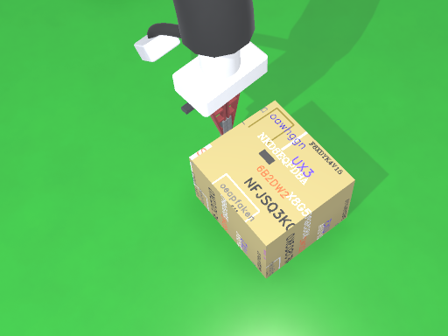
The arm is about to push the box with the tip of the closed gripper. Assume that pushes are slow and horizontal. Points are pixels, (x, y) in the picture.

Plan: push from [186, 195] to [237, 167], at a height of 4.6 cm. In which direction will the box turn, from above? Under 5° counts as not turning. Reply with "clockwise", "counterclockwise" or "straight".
clockwise

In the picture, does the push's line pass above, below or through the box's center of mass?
Above it

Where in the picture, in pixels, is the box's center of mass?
[270, 188]

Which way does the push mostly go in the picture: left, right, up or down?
right
